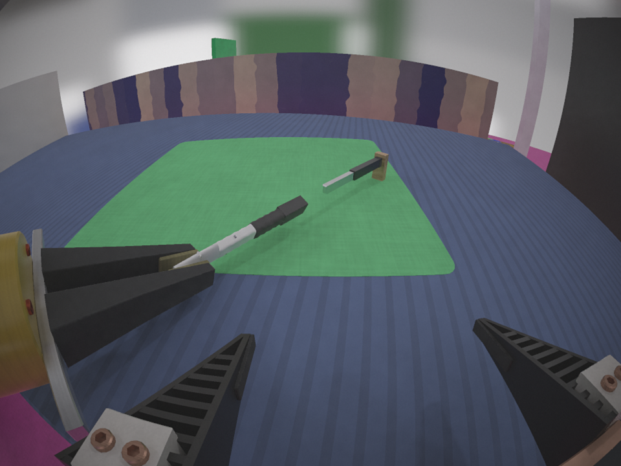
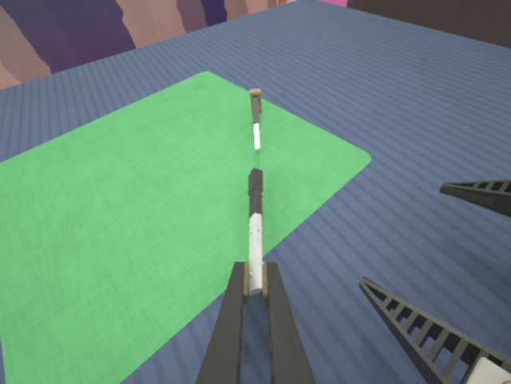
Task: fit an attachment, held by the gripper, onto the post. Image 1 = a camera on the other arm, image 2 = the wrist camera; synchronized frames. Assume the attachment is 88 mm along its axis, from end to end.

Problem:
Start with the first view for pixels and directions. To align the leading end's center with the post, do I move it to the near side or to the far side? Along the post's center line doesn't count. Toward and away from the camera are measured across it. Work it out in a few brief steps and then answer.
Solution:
The first view: leading end at (301, 204), post at (324, 189)
The second view: leading end at (255, 173), post at (257, 151)
Let g be the gap along the axis, d the offset away from the first view's camera, and s the offset downward in the first view
s ≈ 1.4 mm
In the first view it looks 16.8 mm out along the axis: 0.69 g + 0.72 d = 16.8
In the second view it looks -2.1 mm across the axis (right is positive): -0.73 d + 0.68 s = -2.1
Solving: g = 20.0 mm, d = 4.2 mm
So: near side
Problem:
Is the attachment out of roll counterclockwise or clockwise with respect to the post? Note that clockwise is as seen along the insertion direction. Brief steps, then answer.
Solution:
Across its leading end, its midline runs from (297, 199) to (305, 208)
Matched to the post, that would run from (297, 202) to (306, 206)
So it's rolled about 29° clockwise
So: clockwise
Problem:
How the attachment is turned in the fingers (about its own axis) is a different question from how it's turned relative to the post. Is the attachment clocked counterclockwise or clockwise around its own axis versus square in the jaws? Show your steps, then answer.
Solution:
Across its leading end, its midline runs from (297, 199) to (305, 208)
Square in the fingers, that would run from (297, 201) to (306, 206)
So it's rolled about 24° clockwise
So: clockwise
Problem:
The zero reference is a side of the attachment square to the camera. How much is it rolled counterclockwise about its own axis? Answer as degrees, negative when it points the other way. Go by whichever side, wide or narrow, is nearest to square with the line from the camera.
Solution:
21
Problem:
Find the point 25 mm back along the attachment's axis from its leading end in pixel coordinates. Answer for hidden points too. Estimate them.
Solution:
(272, 220)
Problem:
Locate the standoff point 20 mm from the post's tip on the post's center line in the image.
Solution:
(304, 200)
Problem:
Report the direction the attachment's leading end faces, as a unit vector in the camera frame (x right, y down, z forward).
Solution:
[0.66, -0.43, 0.62]
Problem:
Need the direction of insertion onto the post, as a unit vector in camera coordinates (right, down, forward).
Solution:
[0.65, -0.43, 0.63]
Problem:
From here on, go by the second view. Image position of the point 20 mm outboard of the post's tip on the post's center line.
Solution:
(258, 169)
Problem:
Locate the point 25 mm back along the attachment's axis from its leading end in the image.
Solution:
(255, 199)
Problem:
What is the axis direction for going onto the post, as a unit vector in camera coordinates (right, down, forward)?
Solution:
[-0.02, -0.80, 0.60]
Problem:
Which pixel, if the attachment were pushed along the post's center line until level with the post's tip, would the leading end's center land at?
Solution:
(255, 155)
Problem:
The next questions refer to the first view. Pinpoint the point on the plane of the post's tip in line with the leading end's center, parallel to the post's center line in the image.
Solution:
(321, 193)
